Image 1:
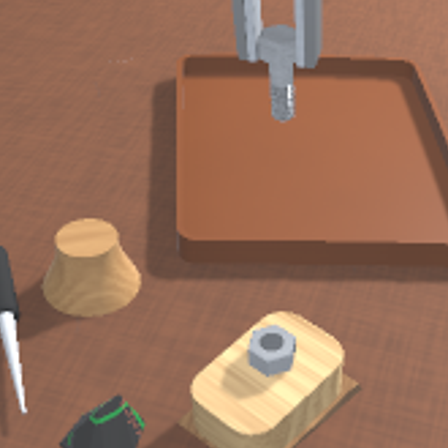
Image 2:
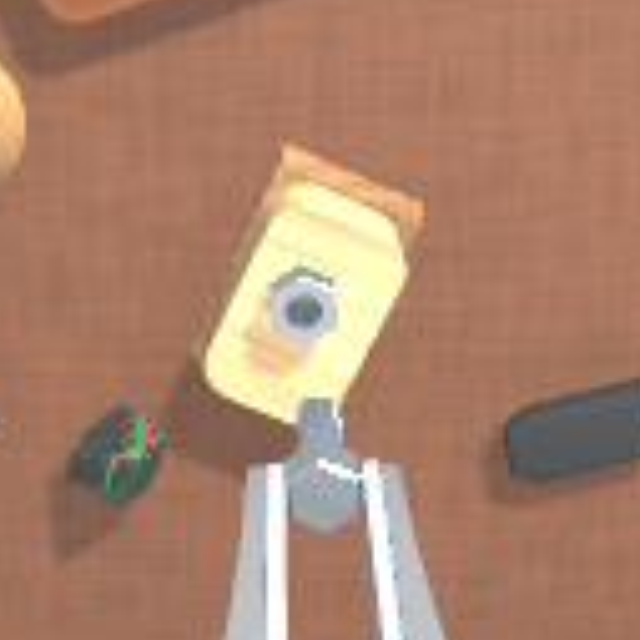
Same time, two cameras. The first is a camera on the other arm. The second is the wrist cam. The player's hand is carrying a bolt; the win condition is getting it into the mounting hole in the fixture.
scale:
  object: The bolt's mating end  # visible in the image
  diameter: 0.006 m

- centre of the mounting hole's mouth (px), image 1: [271, 341]
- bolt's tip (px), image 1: [283, 114]
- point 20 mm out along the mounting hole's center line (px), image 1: [270, 294]
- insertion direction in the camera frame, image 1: [0.16, 0.59, 0.80]
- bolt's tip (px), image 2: [318, 412]
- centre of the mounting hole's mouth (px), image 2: [303, 311]
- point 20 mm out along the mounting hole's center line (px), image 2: [305, 354]
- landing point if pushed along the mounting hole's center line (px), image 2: [307, 244]
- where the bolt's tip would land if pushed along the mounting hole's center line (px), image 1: [286, 308]
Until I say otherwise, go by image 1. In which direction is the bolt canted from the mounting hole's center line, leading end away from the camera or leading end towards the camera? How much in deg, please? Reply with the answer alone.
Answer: 0°
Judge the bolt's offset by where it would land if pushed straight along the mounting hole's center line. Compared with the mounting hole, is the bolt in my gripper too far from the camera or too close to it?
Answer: It's too far from the camera.
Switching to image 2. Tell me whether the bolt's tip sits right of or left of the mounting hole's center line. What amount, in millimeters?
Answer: right, 1.6 mm
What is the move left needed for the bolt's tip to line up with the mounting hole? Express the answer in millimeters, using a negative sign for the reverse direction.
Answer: 1.6
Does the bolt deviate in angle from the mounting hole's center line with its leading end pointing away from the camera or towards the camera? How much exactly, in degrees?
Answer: 0°
